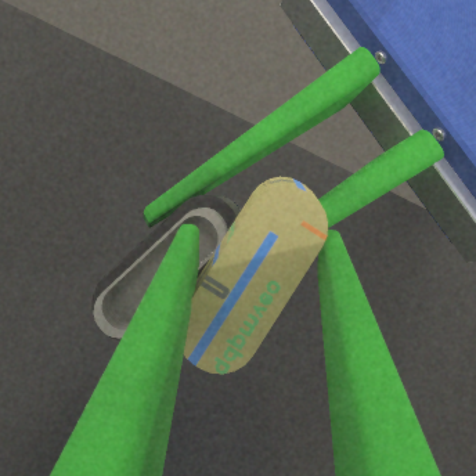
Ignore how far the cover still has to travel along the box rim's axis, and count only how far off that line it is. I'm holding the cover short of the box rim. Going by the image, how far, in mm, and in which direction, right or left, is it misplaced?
26.1 mm, right
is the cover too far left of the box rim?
no
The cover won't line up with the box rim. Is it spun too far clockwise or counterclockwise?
It's spun 14° too far counterclockwise.
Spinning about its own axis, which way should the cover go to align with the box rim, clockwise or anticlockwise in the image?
It should go clockwise.
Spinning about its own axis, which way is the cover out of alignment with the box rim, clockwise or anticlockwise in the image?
It's out anticlockwise.
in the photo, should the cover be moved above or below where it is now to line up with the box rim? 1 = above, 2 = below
2
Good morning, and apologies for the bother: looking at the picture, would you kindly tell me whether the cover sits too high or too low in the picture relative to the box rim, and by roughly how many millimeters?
Too high, by 3.6 mm
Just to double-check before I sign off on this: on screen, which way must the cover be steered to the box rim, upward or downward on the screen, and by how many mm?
Downward, 3.6 mm
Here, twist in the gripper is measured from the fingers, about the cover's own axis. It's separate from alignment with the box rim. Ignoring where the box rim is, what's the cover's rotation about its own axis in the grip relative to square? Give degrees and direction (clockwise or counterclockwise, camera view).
31° clockwise
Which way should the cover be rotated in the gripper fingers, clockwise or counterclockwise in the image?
Counterclockwise
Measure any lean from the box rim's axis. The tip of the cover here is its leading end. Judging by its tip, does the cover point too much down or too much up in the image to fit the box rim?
up
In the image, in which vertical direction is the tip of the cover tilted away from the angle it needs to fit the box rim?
Up
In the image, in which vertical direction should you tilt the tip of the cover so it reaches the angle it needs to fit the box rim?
Down
